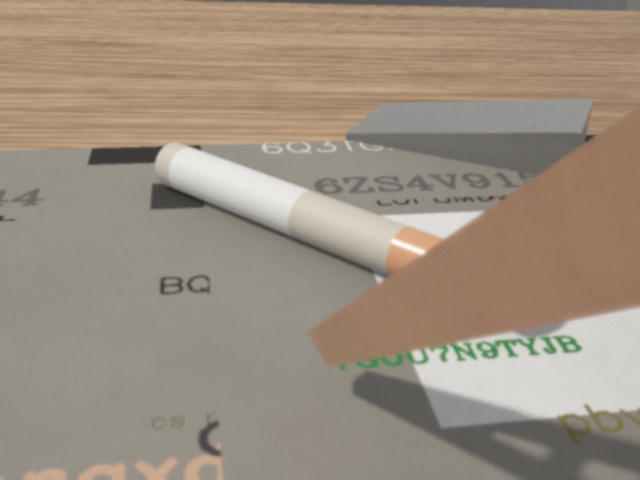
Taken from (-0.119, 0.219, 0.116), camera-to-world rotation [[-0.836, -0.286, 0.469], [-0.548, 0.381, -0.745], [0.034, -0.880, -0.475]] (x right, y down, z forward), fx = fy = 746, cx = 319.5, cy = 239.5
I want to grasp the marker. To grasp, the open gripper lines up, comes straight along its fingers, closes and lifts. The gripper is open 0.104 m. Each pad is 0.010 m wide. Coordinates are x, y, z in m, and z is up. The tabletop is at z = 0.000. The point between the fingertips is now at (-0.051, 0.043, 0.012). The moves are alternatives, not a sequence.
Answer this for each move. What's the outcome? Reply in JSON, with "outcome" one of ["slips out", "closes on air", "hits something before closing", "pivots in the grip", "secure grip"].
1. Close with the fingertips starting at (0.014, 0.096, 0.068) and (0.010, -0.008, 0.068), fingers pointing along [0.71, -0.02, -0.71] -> {"outcome": "closes on air"}
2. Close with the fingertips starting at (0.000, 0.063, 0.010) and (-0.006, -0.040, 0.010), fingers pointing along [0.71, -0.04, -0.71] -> {"outcome": "secure grip"}
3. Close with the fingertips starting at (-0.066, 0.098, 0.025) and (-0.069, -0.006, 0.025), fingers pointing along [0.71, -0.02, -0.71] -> {"outcome": "closes on air"}
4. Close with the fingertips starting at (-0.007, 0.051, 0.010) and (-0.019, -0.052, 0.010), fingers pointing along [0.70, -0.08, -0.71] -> {"outcome": "hits something before closing"}
